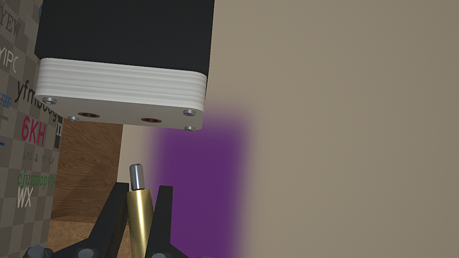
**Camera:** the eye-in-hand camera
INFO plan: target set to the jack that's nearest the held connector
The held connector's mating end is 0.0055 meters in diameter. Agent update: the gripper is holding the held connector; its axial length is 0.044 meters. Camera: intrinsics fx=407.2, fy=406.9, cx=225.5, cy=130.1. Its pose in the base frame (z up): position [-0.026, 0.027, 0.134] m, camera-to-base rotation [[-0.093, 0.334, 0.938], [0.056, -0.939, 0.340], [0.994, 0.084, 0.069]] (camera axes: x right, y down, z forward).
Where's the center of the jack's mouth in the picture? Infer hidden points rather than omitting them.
(151, 120)

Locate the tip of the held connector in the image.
(135, 164)

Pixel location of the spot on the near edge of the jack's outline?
(151, 118)

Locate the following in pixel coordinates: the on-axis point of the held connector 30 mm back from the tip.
(143, 238)

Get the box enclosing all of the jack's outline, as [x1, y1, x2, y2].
[144, 118, 158, 121]

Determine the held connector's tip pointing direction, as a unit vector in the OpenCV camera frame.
[-0.14, -0.97, 0.18]

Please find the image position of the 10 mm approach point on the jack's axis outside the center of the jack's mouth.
(148, 142)

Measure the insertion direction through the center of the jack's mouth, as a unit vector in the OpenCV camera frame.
[0.07, -0.98, 0.20]

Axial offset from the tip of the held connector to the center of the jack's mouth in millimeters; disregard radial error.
20.3 mm

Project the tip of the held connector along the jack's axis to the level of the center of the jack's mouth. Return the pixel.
(141, 116)

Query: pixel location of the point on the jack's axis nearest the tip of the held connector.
(146, 166)

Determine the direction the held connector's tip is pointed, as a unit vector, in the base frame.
[-0.14, 0.97, -0.21]

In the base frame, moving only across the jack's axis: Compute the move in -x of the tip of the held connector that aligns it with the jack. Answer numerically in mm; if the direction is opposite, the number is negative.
-5.7

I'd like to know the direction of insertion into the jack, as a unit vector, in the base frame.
[-0.15, 0.99, 0.00]

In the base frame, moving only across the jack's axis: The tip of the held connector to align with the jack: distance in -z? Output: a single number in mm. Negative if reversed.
-3.7

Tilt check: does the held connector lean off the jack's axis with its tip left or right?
Left

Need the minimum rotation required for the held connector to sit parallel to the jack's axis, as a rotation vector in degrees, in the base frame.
[12, 2, 0]

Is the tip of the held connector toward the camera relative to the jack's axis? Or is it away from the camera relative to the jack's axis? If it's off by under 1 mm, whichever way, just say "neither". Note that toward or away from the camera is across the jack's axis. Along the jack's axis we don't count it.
Toward

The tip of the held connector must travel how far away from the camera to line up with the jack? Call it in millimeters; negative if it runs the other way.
5.3

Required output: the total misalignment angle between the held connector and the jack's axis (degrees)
12°
